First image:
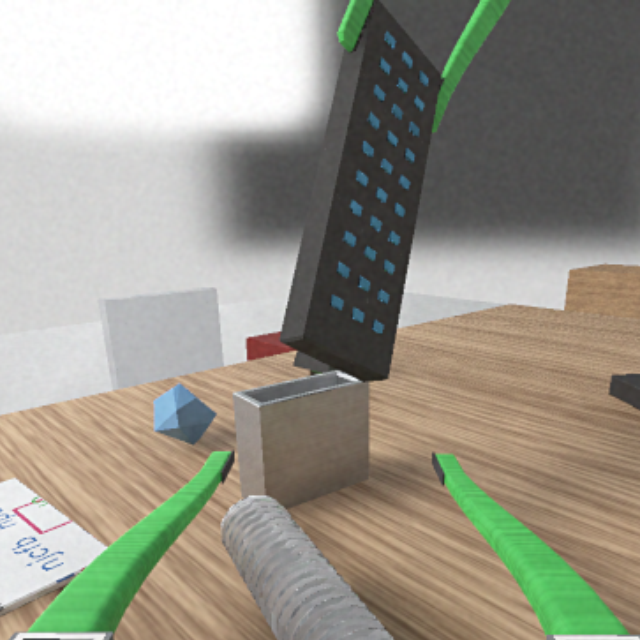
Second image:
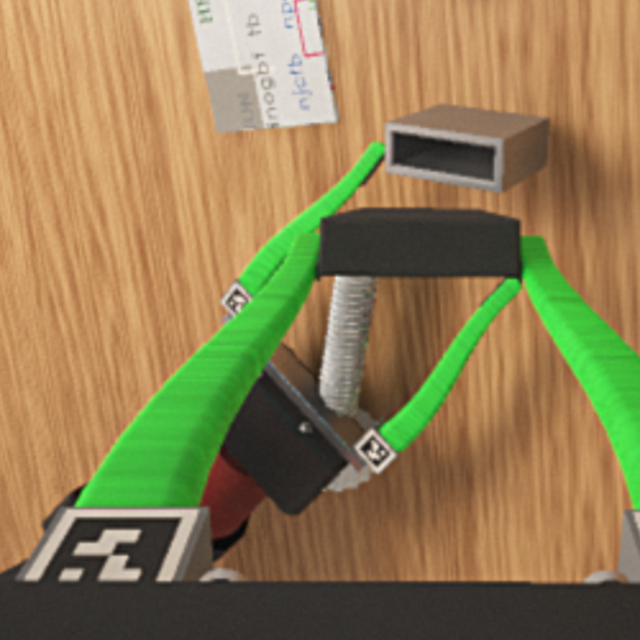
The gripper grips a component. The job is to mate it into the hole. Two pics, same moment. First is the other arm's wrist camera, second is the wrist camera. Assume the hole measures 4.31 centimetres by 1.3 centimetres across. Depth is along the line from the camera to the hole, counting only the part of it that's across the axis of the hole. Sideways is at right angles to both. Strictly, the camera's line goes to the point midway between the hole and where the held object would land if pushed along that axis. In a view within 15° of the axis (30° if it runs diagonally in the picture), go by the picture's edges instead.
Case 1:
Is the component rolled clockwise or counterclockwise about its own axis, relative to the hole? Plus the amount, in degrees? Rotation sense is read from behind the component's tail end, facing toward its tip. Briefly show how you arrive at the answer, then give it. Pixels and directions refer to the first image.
Across its tip, its midline runs from [292, 341] to [373, 381]
Matched to the hole, that would run from [289, 342] to [377, 380]
So it's rolled about 5° counterclockwise
Answer: Counterclockwise, 5°
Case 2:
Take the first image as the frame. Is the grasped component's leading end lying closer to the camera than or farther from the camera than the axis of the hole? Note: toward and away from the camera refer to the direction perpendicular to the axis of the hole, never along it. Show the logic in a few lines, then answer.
The first image: tip at [336, 362], hole at [303, 385]
The second image: tip at [420, 224], hole at [441, 157]
Let g be the gap along the axis, d the offset away from the first image's camera, and s the offset to the right in the first image
s ≈ 12.4 mm
In the first image it looks 7.8 mm out along the axis: 0.96 g + 0.29 d - 0.01 s = 7.8
In the second image it looks 17.6 mm out along the axis: 0.53 g - 0.76 d - 0.37 s = 17.6
Solving: g = 14.1 mm, d = -19.4 mm
Answer: Closer
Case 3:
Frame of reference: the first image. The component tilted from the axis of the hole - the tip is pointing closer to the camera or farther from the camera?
Closer
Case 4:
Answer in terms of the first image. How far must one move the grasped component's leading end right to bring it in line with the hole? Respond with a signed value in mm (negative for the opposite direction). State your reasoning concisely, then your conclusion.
Tip at [336, 362], hole at [303, 385]
Gap along the axis ≈ 14.1 mm
Pushed straight in, it lands at [336, 400]
Its miss has a component of 33.1 px right
Scale that way ≈ 2.66 px/mm
Offset = 33.1 / 2.66 = 12.4 mm
Answer: -12.4
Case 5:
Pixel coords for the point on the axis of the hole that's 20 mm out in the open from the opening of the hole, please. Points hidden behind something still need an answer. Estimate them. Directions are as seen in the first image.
[301, 335]
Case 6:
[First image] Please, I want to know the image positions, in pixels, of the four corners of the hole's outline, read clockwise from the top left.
[245, 392], [337, 372], [356, 379], [263, 401]
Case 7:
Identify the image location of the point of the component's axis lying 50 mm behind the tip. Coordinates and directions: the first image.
[361, 235]
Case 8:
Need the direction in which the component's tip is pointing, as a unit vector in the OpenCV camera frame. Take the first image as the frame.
[-0.18, 0.96, -0.21]
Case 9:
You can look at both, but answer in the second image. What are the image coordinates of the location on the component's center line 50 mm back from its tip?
[420, 230]
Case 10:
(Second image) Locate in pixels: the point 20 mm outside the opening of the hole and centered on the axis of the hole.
[414, 169]
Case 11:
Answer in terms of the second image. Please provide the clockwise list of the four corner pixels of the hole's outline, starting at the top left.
[393, 133], [493, 148], [492, 182], [393, 165]
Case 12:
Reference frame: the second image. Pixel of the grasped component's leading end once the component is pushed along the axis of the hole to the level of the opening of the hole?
[438, 214]
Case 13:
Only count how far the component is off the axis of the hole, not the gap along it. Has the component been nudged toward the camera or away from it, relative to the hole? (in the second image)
Away from it
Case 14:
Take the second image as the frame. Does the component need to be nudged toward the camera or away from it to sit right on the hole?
Toward it
